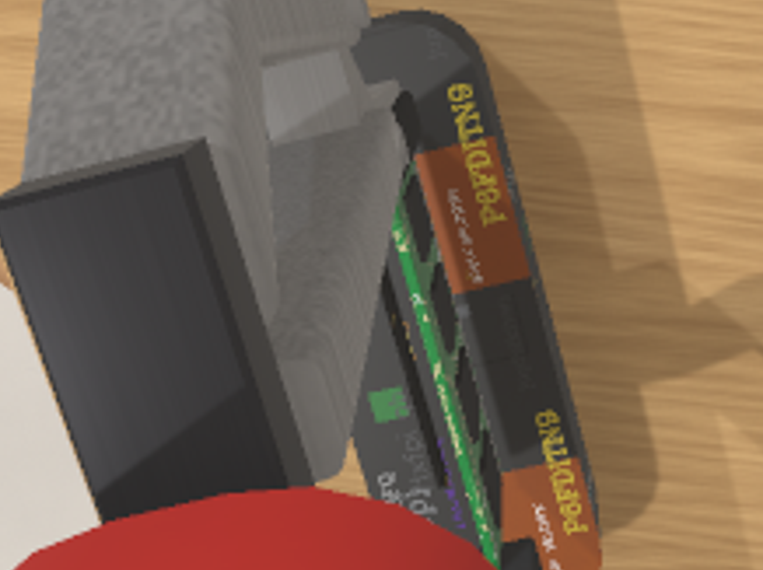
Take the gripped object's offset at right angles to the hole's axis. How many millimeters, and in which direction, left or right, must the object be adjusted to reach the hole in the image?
7.6 mm, left
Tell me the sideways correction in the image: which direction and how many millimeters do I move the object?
Left, 7.6 mm
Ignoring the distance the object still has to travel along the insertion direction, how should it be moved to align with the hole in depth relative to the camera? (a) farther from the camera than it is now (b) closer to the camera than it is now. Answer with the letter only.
a
